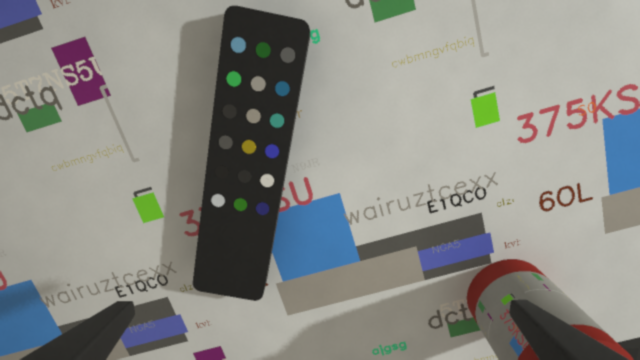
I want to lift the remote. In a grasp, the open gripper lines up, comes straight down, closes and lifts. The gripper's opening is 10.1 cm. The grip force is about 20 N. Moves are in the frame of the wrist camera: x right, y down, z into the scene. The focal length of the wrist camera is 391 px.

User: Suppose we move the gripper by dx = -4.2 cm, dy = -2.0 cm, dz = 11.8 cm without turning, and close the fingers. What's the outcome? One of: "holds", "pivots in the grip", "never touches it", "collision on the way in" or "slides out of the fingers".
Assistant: holds

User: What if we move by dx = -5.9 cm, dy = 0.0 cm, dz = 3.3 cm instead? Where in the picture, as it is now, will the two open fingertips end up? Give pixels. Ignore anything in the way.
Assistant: [11, 277] and [296, 276]

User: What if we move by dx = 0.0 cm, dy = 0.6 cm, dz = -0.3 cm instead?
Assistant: [128, 334] and [516, 333]

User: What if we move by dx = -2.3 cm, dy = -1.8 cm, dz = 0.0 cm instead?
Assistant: [47, 242] and [422, 241]

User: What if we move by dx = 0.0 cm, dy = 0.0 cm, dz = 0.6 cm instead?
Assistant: [144, 301] and [499, 299]
